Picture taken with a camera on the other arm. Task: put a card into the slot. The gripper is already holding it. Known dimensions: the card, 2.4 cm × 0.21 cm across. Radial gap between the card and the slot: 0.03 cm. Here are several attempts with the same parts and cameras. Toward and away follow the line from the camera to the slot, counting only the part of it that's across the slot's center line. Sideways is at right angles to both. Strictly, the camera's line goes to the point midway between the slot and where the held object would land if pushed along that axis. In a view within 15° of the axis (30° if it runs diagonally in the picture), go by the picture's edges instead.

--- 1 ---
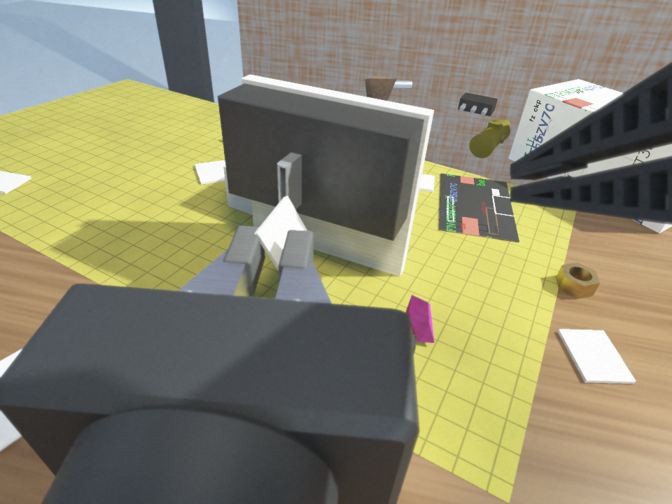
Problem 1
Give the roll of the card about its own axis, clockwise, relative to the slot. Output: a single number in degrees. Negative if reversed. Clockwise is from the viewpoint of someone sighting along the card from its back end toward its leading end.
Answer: -30
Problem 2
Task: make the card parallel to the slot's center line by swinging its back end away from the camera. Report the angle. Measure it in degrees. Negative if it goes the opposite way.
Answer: 4
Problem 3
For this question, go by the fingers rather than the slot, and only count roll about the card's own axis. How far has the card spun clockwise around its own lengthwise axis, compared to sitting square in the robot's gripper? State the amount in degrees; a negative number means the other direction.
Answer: -30
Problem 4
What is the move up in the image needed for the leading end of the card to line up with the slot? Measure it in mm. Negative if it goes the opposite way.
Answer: 14
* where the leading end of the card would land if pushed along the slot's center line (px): [302, 212]
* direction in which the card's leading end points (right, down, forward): [0.30, -0.58, 0.76]

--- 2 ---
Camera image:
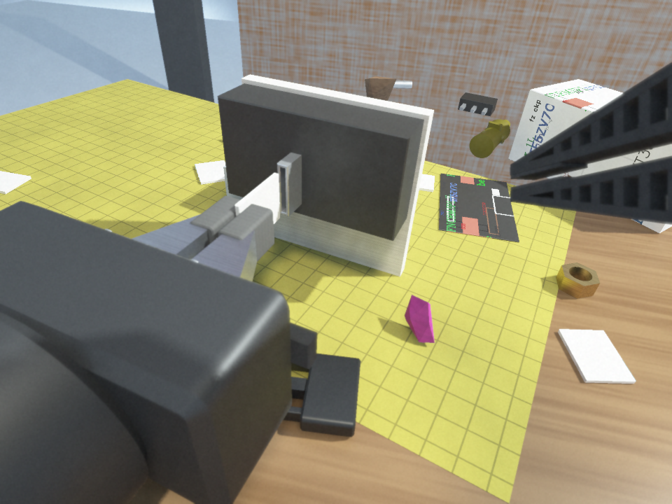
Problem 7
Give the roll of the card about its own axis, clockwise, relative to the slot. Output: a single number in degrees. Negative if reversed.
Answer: 0
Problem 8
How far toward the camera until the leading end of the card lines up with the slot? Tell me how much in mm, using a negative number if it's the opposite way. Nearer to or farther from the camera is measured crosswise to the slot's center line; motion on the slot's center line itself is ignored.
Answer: 0
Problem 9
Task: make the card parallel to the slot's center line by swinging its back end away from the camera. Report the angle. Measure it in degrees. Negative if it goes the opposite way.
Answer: 0
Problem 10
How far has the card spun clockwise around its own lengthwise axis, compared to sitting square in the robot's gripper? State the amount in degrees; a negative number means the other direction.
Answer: 0
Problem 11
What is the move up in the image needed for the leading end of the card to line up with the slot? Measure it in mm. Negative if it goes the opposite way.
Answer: 0
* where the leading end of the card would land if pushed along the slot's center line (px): [282, 191]
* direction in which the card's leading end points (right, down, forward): [0.41, -0.55, 0.73]

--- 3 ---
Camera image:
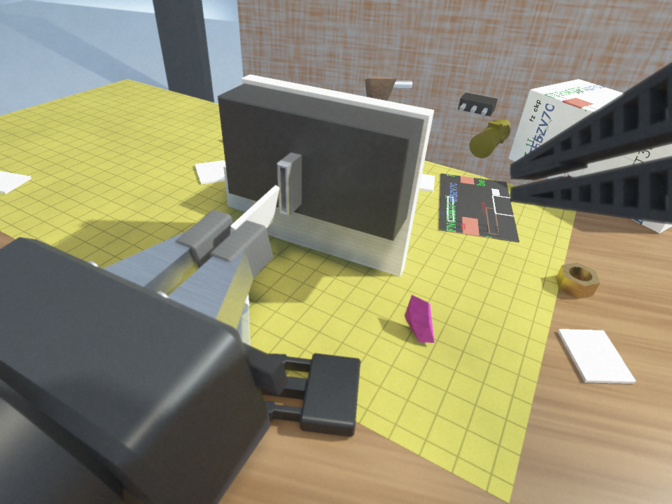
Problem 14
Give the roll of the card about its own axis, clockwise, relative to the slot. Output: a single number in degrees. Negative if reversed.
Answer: 16
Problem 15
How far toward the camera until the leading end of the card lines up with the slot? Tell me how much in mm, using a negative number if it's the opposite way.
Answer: 2
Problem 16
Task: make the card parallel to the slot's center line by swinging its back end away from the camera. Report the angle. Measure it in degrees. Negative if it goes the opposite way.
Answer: -9
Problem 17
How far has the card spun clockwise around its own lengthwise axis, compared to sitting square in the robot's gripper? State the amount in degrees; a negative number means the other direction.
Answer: 21
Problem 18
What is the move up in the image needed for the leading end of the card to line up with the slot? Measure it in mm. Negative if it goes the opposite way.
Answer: 2
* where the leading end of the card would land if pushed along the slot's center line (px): [283, 196]
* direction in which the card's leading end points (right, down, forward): [0.49, -0.61, 0.62]

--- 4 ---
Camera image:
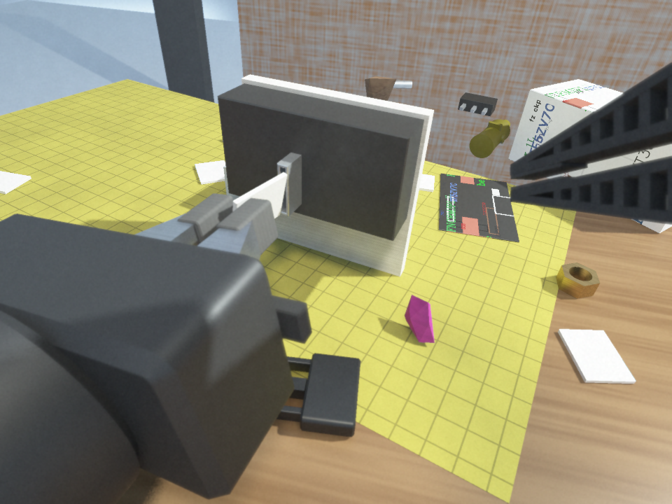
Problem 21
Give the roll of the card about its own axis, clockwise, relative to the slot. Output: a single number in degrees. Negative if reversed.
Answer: 12
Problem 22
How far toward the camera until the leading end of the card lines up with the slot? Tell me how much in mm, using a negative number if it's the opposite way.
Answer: -4
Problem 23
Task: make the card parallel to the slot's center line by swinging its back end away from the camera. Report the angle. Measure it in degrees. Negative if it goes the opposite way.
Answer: -6
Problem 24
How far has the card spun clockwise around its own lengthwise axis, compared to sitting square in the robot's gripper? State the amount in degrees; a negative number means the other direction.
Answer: 22
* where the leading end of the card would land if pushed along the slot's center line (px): [288, 188]
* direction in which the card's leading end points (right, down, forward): [0.56, -0.48, 0.68]

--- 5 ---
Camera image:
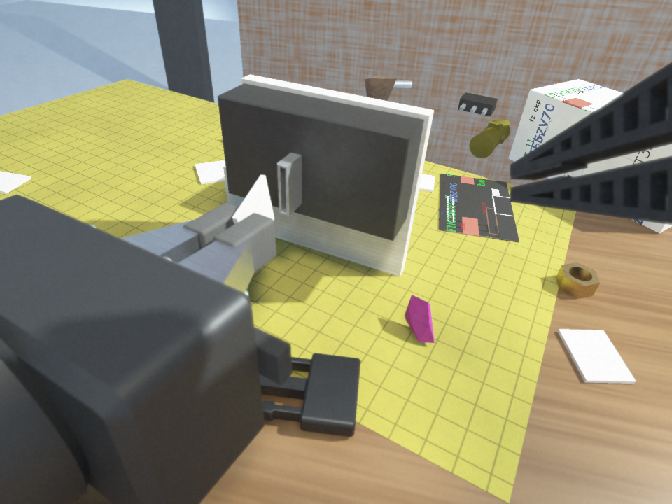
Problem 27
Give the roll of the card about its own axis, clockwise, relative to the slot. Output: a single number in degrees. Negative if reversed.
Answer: -6
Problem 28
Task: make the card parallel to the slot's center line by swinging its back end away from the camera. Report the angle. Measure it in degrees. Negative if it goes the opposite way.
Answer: 4
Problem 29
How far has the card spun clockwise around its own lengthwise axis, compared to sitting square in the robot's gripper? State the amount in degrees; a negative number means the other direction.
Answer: -1
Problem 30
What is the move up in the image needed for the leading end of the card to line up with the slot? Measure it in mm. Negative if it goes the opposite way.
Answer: -2
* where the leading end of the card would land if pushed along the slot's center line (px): [281, 186]
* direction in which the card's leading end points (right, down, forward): [0.23, -0.65, 0.72]

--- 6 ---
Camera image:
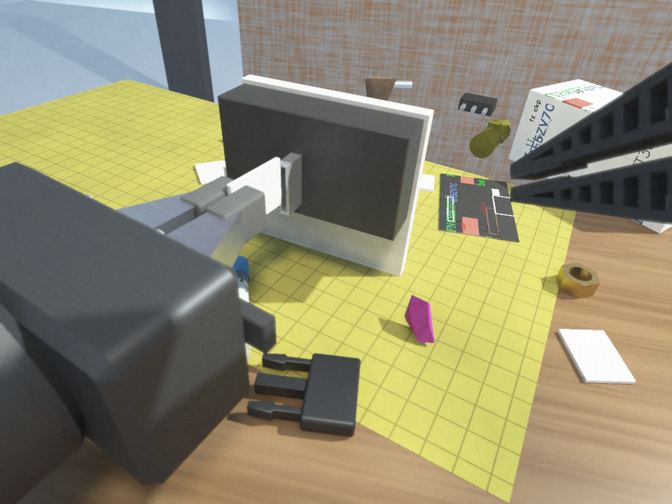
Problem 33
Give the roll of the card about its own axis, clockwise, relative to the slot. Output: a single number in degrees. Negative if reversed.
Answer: 0
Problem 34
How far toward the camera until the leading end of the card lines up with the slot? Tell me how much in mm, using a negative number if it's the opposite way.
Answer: -5
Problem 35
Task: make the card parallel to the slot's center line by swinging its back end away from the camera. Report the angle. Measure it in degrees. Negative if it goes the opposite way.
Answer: -6
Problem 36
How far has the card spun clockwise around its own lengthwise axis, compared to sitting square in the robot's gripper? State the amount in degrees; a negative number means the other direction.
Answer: 0
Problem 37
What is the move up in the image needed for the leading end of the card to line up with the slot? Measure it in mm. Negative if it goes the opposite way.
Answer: -5
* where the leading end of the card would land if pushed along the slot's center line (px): [283, 178]
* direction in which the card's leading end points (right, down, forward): [0.53, -0.50, 0.68]

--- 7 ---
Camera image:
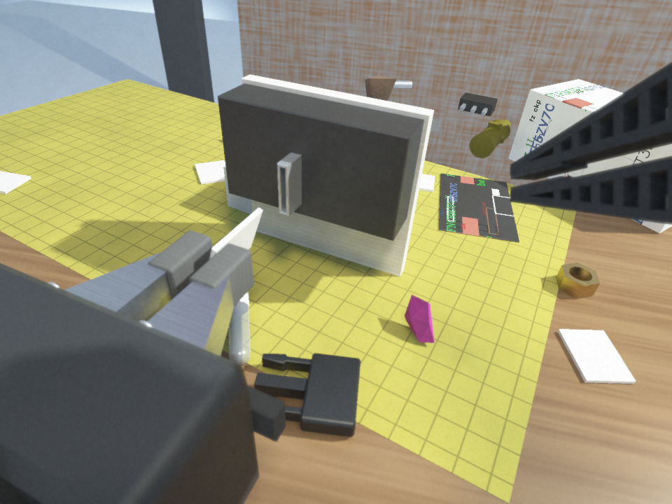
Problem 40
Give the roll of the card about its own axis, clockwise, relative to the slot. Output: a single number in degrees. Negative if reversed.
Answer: 19
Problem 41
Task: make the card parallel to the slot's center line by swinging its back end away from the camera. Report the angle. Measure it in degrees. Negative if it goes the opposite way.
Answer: -1
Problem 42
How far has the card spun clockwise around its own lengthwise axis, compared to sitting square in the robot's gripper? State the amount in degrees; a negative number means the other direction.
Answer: 19
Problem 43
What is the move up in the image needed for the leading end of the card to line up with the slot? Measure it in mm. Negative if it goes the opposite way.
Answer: 4
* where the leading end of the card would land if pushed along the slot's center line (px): [286, 198]
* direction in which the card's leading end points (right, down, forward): [0.42, -0.55, 0.72]

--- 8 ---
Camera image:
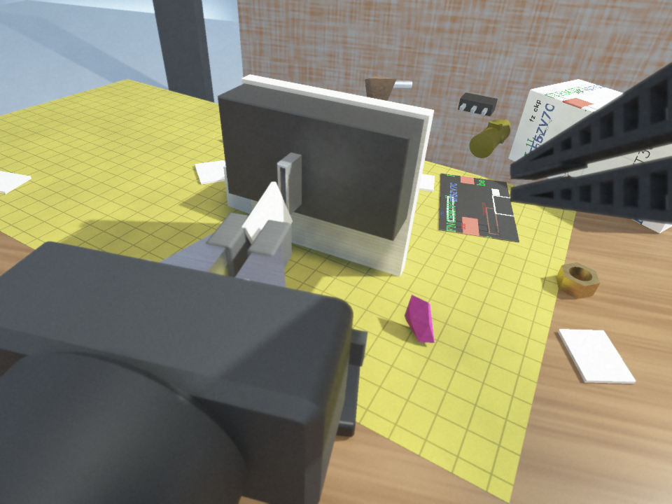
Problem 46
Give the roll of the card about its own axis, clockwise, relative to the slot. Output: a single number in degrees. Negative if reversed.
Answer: -16
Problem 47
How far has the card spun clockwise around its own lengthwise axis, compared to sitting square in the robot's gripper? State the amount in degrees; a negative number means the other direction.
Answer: -17
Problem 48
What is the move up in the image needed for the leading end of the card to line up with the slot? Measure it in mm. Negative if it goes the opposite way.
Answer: 4
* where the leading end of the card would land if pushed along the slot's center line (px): [285, 199]
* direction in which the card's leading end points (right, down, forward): [0.30, -0.70, 0.65]
